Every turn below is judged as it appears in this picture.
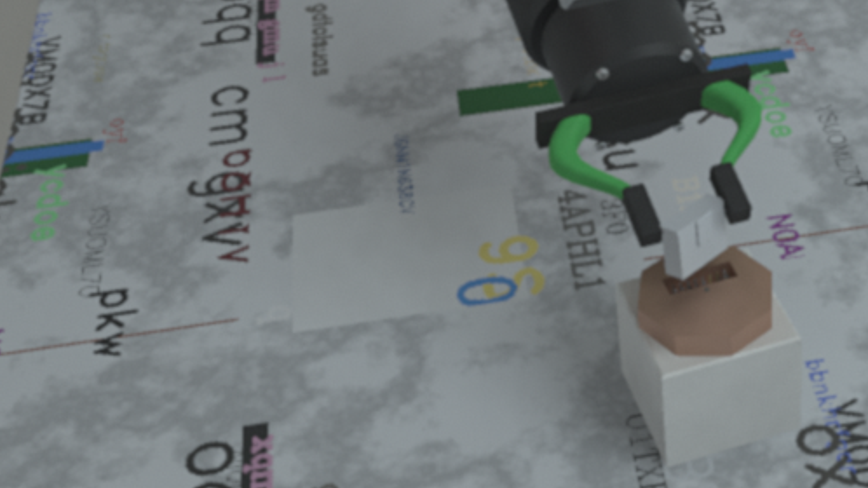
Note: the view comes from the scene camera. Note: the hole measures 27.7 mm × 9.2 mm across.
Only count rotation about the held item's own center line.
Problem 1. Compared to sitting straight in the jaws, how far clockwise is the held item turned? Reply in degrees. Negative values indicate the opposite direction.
-31
